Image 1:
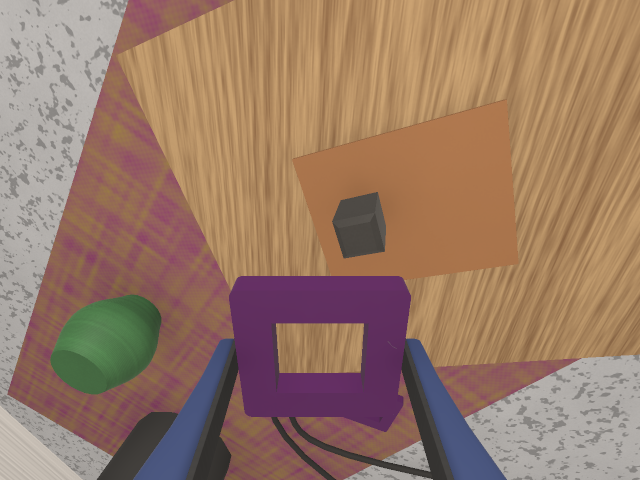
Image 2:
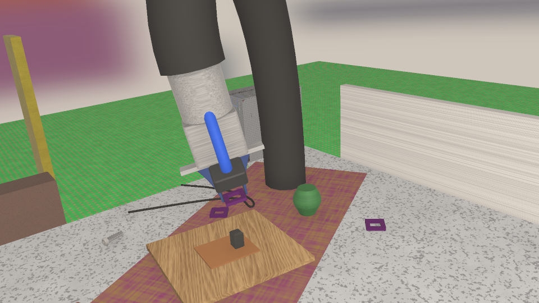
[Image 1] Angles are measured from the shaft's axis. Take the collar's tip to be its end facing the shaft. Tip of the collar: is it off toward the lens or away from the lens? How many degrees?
Away from the lens, 5°
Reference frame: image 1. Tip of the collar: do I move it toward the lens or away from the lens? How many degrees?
Toward the lens, 5°
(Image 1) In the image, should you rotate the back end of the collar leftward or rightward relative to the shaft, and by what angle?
Leftward, 11°
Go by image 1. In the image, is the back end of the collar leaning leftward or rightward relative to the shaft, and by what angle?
Rightward, 11°
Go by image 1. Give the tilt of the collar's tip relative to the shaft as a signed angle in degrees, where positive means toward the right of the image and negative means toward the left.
-11°
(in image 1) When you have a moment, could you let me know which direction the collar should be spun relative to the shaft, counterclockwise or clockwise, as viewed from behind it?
Counterclockwise
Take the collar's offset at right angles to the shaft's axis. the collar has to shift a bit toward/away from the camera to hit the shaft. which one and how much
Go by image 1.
away, 4 mm
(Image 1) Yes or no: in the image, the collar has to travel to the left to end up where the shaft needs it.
No
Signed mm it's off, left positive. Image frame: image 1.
3 mm
